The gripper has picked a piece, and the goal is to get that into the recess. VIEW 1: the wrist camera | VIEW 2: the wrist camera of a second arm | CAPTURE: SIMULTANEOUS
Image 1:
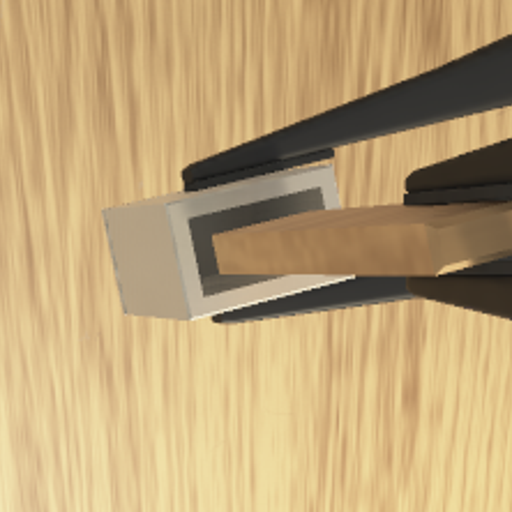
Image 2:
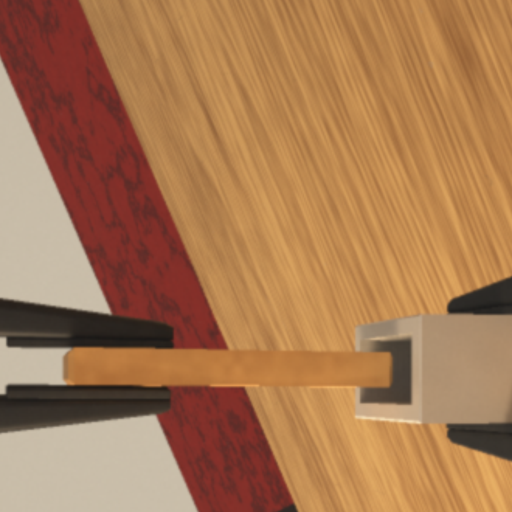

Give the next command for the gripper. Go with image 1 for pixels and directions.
It's lined up and straight, so slide it straight in.
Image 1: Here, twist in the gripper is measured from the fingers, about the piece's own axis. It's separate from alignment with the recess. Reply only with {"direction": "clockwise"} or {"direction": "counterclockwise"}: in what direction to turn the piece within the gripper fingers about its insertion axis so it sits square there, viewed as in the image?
{"direction": "clockwise"}
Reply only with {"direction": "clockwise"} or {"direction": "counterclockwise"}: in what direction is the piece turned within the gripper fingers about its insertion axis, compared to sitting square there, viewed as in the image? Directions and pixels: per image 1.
{"direction": "counterclockwise"}
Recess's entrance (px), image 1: (262, 241)
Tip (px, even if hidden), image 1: (262, 242)
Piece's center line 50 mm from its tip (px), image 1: (452, 234)
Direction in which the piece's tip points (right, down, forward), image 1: [-0.27, -0.01, 0.96]
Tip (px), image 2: (375, 370)
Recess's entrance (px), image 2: (384, 370)
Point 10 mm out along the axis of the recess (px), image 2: (334, 370)
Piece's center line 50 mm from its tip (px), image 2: (114, 367)
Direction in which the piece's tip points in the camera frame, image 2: [0.98, 0.01, 0.18]
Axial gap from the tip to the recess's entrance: 1.4 mm
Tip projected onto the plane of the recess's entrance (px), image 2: (382, 370)
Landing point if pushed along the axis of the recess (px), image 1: (258, 242)
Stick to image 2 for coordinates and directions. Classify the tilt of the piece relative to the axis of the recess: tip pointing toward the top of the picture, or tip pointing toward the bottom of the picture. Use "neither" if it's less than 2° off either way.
neither
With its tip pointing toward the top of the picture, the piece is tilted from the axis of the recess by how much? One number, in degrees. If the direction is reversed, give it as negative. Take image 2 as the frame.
0
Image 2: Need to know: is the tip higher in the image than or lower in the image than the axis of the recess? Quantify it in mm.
0.0 mm
